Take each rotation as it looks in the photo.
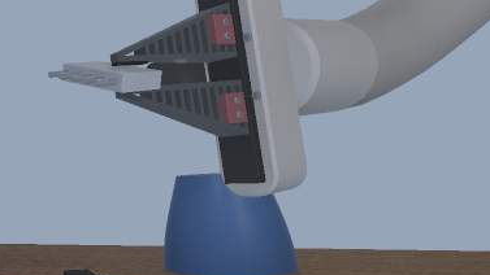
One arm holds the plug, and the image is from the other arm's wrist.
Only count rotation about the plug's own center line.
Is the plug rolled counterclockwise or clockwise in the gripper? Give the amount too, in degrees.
Clockwise, 18°
